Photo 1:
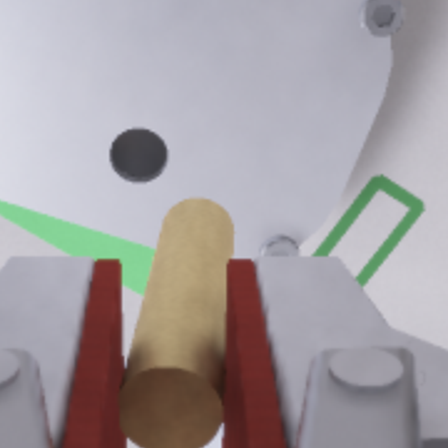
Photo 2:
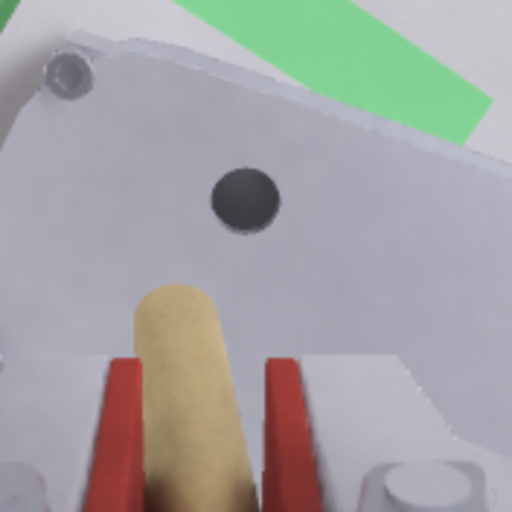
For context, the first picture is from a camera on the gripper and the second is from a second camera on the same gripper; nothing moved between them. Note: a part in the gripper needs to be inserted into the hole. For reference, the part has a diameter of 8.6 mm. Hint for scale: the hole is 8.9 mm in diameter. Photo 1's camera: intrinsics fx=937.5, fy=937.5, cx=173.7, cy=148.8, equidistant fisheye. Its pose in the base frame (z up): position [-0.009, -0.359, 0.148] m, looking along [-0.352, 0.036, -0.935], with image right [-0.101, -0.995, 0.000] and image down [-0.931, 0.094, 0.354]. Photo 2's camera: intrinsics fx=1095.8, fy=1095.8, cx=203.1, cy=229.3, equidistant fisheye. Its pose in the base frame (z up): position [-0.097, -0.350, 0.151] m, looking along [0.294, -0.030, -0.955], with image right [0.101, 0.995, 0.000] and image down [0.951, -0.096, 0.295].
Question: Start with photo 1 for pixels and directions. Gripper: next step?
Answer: Swing the part's back end 4.8° right and 3.8° to the far side, pivoting on its tip. Shift the part 0.80 cm left and 0.35 cm to the far side. Then guide it straight in.
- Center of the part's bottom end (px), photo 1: (197, 232)
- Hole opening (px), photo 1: (138, 155)
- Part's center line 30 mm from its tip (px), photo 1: (177, 358)
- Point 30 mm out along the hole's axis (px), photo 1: (130, 245)
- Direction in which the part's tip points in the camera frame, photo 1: [0.08, -0.29, 0.95]
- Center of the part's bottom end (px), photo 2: (175, 322)
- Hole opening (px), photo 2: (245, 201)
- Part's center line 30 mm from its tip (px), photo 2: (199, 495)
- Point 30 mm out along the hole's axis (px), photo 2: (256, 281)
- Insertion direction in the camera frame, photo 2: [0.00, -0.30, 0.96]
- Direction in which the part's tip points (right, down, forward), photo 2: [-0.08, -0.36, 0.93]
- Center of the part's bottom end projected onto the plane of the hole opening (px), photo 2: (182, 226)
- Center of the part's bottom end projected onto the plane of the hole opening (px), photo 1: (192, 135)
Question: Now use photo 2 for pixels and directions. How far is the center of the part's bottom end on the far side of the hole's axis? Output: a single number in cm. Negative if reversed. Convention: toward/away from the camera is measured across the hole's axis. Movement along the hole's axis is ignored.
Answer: 0.30
